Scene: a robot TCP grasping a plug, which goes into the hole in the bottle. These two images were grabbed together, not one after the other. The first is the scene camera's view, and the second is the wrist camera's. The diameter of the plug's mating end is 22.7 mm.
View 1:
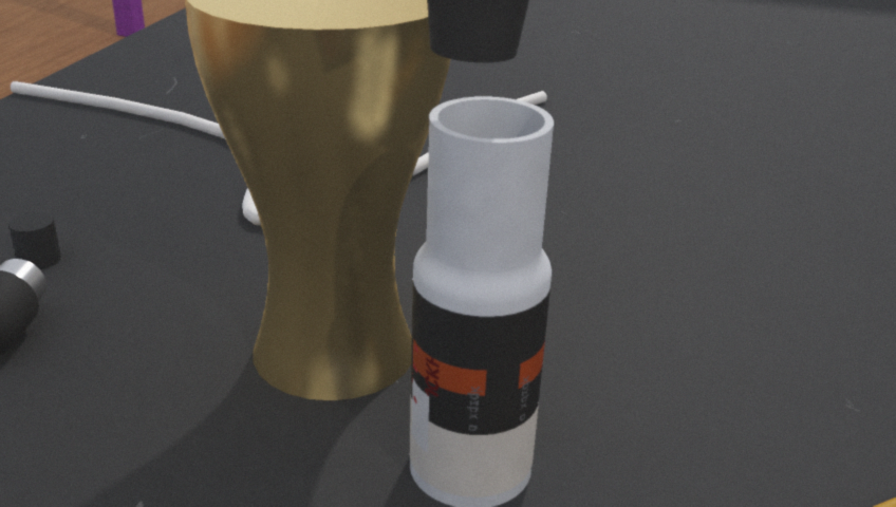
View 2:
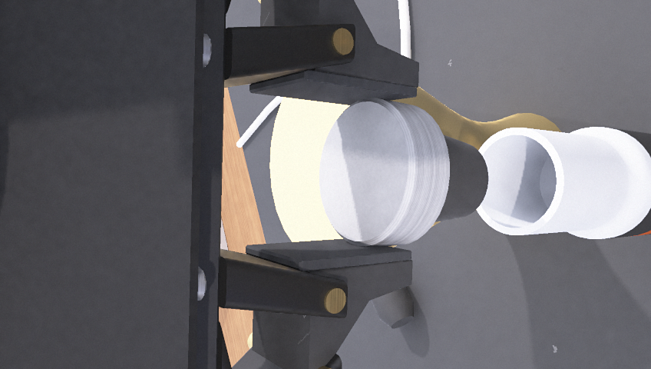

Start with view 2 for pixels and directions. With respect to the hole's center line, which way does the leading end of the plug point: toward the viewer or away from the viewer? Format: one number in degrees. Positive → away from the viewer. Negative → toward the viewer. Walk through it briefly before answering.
If it were straight, the plug would be seen about 41° from end-on
It's seen about 41° from end-on
Its rear end leans 41 - 41 = 0°
Answer: 0
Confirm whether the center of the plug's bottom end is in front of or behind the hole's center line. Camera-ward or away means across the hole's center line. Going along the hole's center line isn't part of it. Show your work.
View 2: leading end at [457, 180], hole at [513, 181]
View 1: leading end at [473, 50], hole at [491, 118]
Let g be the gap along the axis, d the offset away from view 2's camera, and s the offset downward in view 2
s ≈ 0.0 mm
In view 2 it looks 13.1 mm out along the axis: 0.57 g + 0.82 d = 13.1
In view 1 it looks 14.3 mm out along the axis: 0.93 g + 0.24 d - 0.27 s = 14.3
Solving: g = 13.7 mm, d = 6.4 mm
Answer: behind
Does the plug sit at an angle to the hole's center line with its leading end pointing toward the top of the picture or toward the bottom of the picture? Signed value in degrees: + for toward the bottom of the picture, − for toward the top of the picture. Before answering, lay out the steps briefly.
Leading end at [457, 180]
30 mm back along its center line: [363, 171]
If it were straight, that would be at [363, 178]
The difference has a component of 6.4 px toward the top of the picture
At about 4.66 px/mm, that's 6.4 / 4.66 = 1.4 mm
Its rear end leans asin(1.4 / 30) = 3° that way, so its leading end points toward the bottom of the picture
Answer: 3
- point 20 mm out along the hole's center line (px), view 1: [496, 28]
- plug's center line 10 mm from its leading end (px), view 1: [477, 3]
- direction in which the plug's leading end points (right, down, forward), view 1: [-0.06, 0.88, 0.46]
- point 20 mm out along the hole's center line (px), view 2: [460, 180]
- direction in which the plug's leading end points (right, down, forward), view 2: [0.81, 0.05, 0.58]
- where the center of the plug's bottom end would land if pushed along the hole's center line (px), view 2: [492, 180]
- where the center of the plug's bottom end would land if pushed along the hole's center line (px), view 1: [470, 110]
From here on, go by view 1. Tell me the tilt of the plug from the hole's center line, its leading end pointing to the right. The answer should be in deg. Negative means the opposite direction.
-2
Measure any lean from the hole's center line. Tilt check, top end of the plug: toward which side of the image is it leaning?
Right
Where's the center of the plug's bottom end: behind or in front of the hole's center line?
behind
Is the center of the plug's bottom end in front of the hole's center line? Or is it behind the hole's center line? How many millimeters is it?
behind, 4.3 mm
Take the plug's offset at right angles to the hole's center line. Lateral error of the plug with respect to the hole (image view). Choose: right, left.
Left
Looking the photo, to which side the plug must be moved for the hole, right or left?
Right
